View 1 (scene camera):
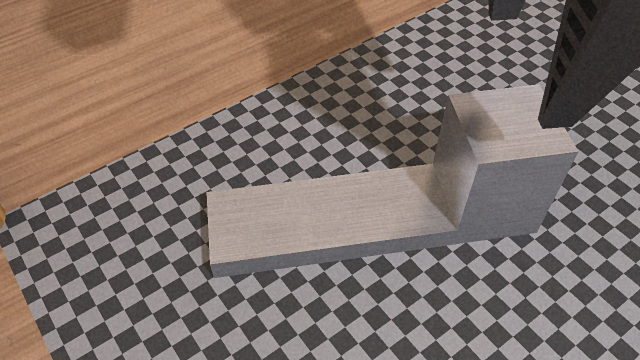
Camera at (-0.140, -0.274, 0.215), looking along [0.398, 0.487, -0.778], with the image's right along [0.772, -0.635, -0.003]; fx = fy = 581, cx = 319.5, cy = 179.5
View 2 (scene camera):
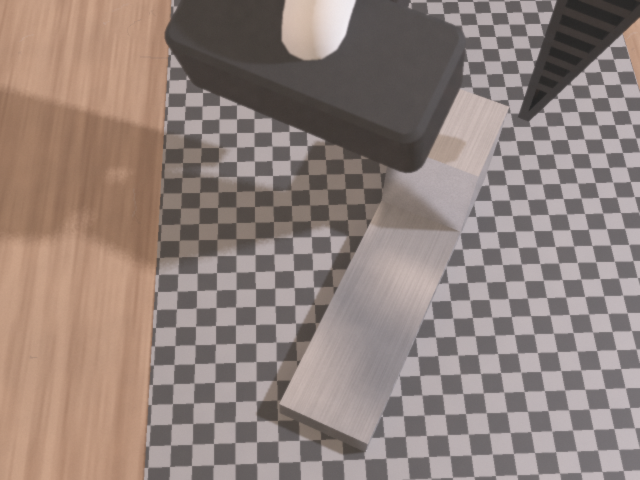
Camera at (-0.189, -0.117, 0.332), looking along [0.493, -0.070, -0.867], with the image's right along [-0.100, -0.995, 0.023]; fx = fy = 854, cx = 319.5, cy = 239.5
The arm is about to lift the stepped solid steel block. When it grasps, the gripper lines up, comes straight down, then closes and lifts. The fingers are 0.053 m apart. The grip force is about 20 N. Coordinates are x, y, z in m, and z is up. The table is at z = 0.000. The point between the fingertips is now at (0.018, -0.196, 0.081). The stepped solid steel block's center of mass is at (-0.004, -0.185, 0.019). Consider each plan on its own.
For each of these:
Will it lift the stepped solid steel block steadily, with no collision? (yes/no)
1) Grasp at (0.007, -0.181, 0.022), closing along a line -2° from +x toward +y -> no
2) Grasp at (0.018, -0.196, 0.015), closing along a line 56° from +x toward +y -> yes
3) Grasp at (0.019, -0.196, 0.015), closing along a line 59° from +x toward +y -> yes
